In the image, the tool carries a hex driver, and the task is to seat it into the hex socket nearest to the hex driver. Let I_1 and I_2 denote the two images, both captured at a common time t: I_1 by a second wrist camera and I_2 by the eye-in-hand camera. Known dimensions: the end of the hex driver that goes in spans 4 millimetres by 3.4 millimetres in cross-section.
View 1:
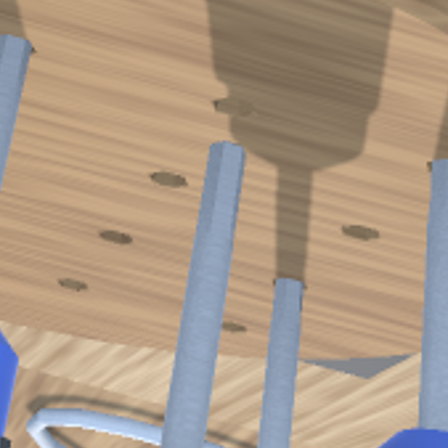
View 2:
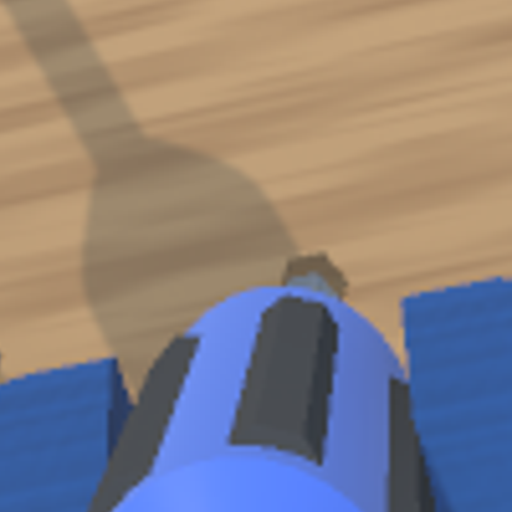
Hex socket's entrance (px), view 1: [233, 107]
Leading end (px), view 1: [228, 147]
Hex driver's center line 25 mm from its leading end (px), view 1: [190, 393]
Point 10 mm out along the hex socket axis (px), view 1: [222, 198]
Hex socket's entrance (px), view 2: [313, 290]
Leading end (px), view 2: [309, 303]
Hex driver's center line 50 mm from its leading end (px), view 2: [272, 502]
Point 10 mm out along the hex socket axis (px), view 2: [304, 320]
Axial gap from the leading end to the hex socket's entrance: 4.5 mm
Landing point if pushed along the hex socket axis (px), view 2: [313, 290]
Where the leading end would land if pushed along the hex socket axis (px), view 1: [233, 108]
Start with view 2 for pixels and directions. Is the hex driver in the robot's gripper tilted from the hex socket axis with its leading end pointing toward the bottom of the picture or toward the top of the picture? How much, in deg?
0°
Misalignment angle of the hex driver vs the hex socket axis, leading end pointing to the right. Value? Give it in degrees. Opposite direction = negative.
-1
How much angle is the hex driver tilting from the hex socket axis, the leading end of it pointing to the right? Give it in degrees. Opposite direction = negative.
-1
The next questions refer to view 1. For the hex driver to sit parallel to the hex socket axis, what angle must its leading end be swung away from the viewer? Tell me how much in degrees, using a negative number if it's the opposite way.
0
